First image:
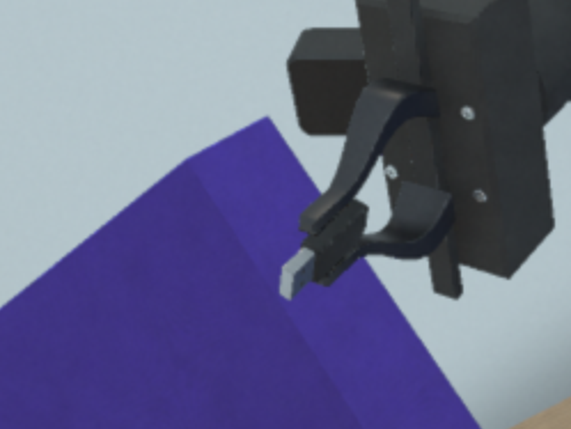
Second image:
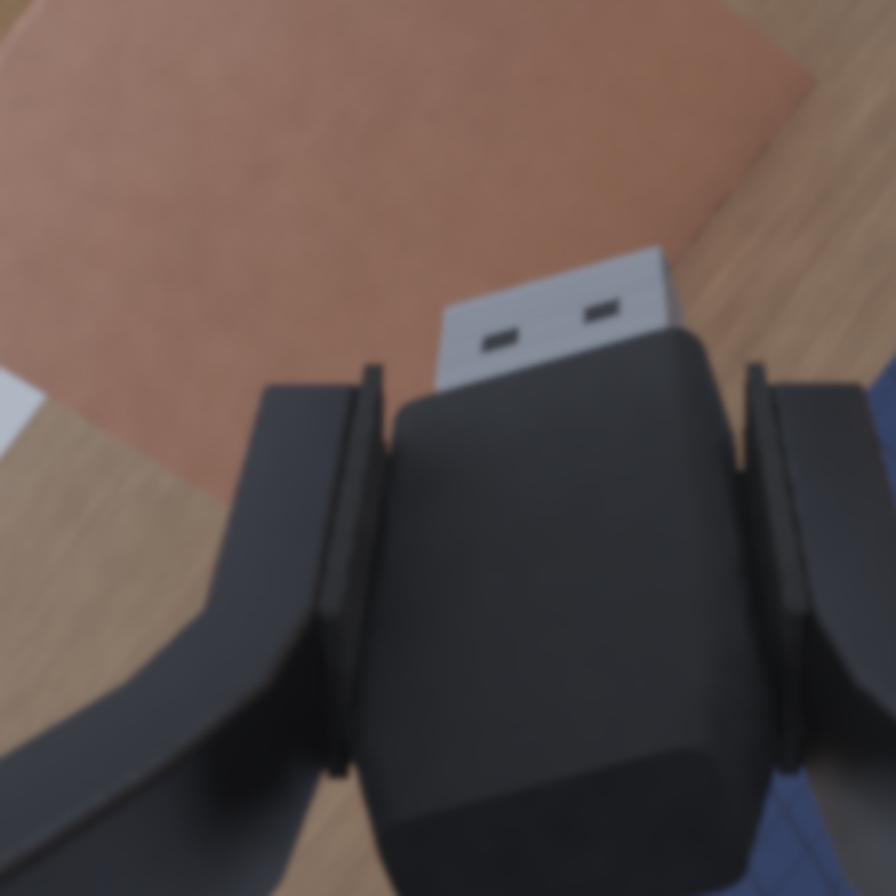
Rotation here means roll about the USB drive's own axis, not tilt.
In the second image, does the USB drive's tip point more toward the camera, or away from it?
Away
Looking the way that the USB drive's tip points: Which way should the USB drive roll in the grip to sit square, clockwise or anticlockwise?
Clockwise
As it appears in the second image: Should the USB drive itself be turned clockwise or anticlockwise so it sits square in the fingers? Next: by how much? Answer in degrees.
Clockwise, 18°
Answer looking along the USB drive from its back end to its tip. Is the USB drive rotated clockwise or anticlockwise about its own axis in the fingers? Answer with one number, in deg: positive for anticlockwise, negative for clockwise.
18
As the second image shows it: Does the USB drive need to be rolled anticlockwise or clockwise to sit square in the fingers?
Clockwise
